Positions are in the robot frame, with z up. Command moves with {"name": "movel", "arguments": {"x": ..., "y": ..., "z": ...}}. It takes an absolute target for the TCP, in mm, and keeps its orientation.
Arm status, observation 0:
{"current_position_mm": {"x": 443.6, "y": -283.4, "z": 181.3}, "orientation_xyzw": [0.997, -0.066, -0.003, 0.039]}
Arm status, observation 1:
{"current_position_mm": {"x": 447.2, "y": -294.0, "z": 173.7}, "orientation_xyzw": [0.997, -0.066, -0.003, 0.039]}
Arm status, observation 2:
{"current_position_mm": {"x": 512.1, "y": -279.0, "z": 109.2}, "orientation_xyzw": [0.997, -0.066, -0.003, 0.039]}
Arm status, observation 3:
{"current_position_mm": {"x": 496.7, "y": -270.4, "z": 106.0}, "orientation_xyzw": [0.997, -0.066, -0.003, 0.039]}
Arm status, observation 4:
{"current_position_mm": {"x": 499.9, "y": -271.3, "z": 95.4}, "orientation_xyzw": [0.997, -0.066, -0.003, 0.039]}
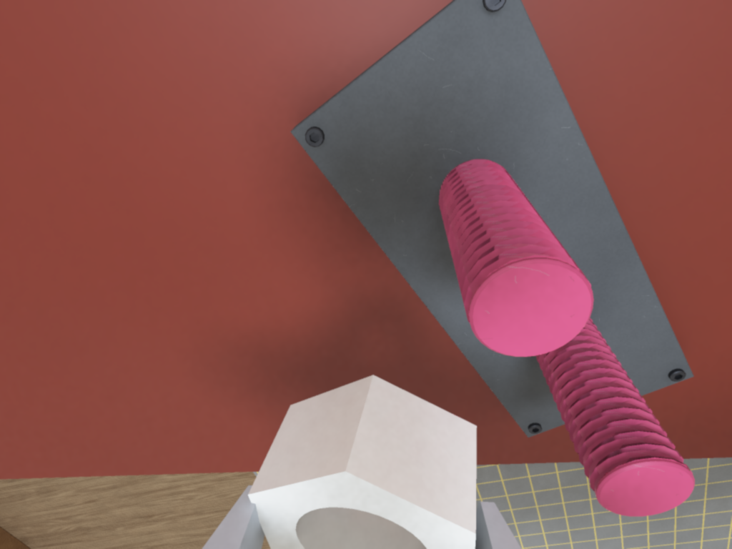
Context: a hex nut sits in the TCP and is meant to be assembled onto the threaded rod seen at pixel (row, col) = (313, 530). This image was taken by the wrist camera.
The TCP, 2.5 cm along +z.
{"name": "movel", "arguments": {"x": 499.9, "y": -271.3, "z": 120.4}}

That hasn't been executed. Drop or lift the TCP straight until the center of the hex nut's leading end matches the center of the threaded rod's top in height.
{"name": "movel", "arguments": {"x": 499.9, "y": -271.3, "z": 87.5}}
